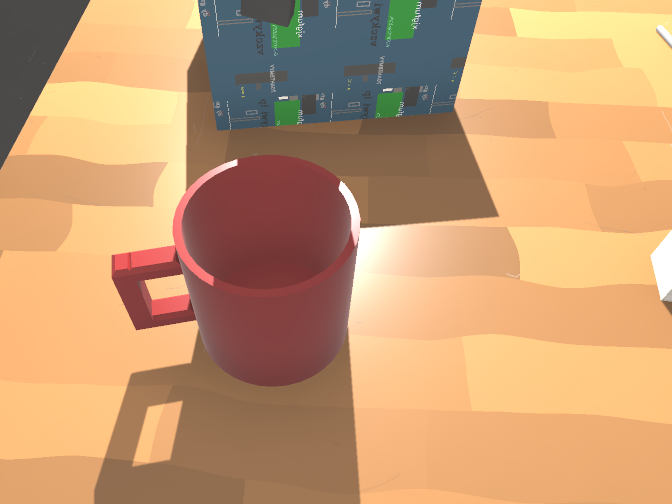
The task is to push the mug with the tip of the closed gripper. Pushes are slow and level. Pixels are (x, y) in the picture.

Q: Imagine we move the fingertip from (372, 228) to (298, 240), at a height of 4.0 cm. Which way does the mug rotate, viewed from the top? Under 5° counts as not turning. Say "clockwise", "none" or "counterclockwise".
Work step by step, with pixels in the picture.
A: In the picture, it goes mostly left.
The center of mass is at (258, 284). Projected to the push's height, it's at (256, 274).
The push's line passes above the center of mass.
Pushing left, above the center of mass, turns it counterclockwise.
Answer: counterclockwise
